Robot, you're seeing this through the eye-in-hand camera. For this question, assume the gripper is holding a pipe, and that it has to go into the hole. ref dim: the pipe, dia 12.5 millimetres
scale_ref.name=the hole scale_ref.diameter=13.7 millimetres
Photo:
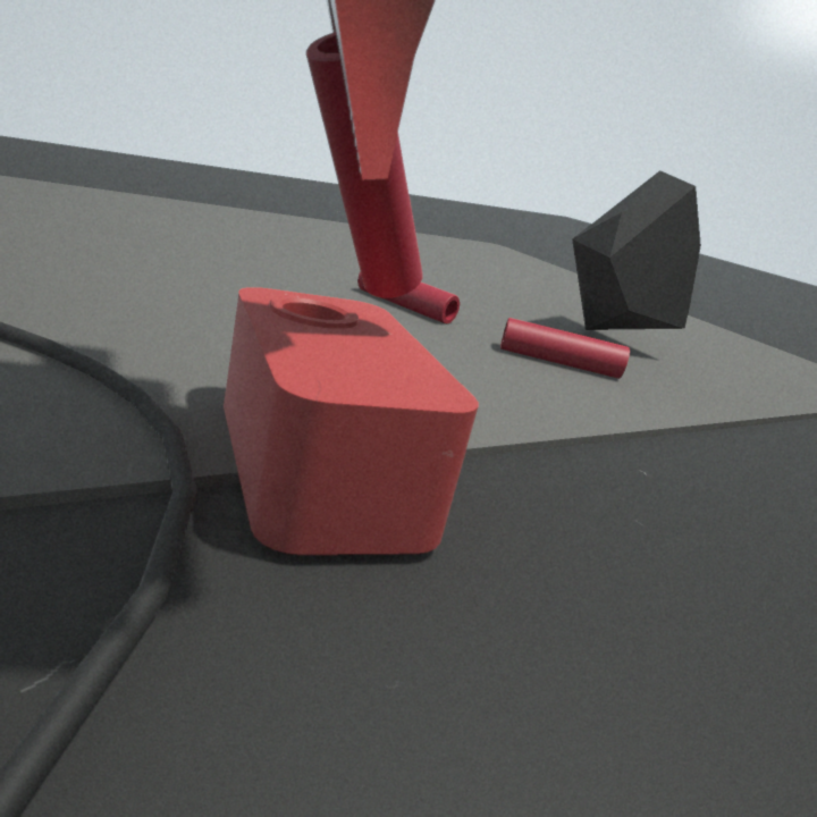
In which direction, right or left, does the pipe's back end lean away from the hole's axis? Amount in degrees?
21° left
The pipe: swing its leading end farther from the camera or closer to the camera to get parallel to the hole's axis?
Closer
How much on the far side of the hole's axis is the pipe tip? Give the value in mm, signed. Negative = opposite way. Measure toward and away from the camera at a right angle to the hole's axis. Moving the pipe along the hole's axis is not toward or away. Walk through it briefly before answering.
Leading end at [393, 279], hole at [314, 308]
Gap along the axis ≈ 10.3 mm
Pushed straight in, it lands at [383, 326]
Its miss has a component of 3.2 px closer to the camera
Scale that way ≈ 1.19 px/mm
Offset = 3.2 / 1.19 = 2.7 mm
=> -2.7
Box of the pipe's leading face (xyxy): [364, 261, 422, 297]
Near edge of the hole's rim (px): [311, 316]
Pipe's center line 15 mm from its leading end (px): [379, 215]
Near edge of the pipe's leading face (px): [395, 297]
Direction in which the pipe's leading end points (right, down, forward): [0.16, 0.67, 0.72]
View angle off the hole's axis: 76°
